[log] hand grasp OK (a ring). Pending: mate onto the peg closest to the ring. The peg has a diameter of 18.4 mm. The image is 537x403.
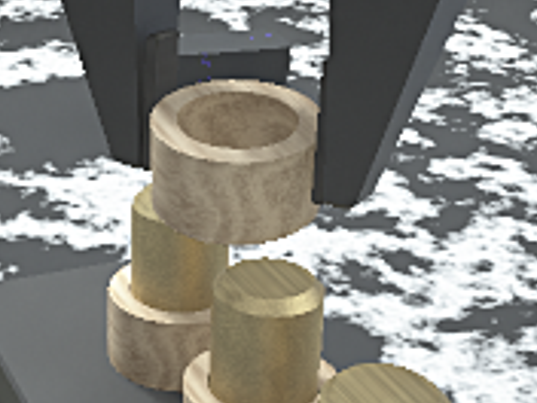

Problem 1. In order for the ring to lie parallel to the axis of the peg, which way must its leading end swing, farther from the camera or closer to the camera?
Closer

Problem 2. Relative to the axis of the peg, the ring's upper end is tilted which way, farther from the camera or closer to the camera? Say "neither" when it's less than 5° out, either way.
Closer

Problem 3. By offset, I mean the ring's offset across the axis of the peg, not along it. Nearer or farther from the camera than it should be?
farther
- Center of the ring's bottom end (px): [235, 199]
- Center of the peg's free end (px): [269, 277]
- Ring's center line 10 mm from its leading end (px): [236, 145]
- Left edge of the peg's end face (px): [224, 274]
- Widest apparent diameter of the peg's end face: 89 px
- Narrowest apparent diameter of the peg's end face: 42 px
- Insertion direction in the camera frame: [-0.02, 0.92, 0.39]
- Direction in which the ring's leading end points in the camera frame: [0.01, 0.86, 0.50]
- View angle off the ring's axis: 58°
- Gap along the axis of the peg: 13 mm
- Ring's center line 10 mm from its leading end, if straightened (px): [238, 141]
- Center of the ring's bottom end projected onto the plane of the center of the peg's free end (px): [232, 270]
